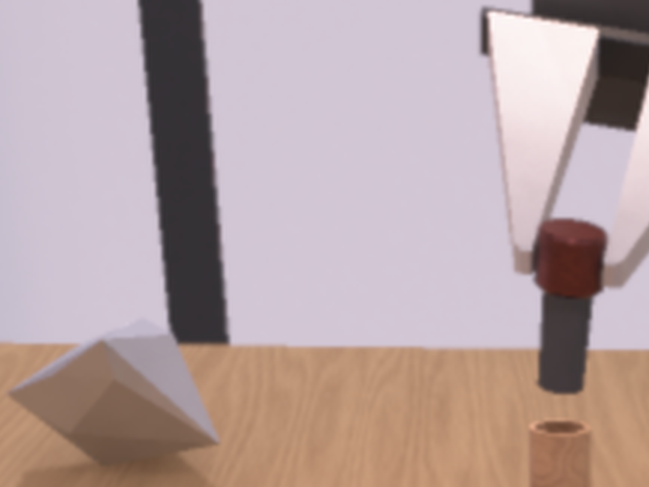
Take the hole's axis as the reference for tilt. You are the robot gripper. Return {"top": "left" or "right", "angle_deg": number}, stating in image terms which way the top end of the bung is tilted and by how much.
{"top": "right", "angle_deg": 4.6}
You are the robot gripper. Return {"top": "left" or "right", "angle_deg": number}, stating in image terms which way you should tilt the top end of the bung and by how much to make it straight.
{"top": "left", "angle_deg": 4.6}
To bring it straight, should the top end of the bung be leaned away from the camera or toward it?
Lean it 9.2 degrees away from the camera.
